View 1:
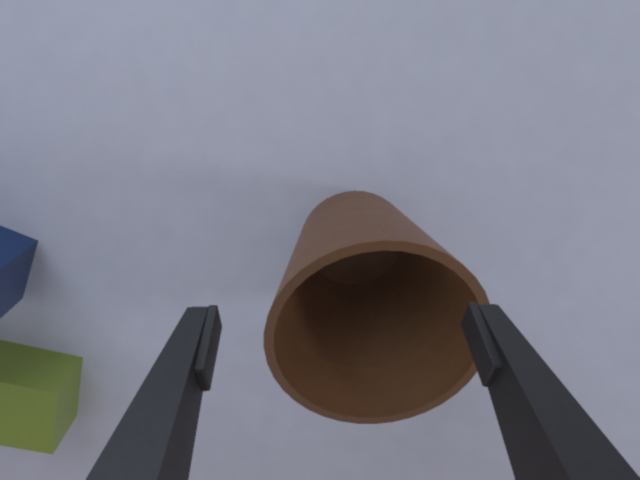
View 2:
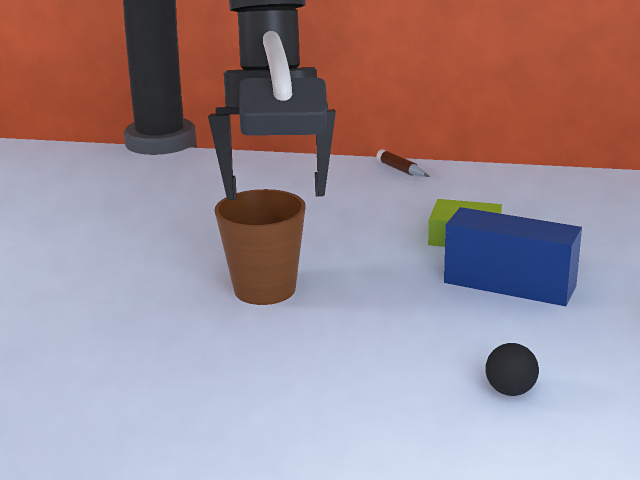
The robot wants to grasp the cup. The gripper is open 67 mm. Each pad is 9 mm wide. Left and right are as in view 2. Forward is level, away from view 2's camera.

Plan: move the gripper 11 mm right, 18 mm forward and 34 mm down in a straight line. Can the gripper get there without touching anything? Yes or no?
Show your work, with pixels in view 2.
Path of the gripper's tip: (276, 197) to (291, 224)
Height above the table: 104 mm to 70 mm
Nothing is in the way.
Answer: Yes
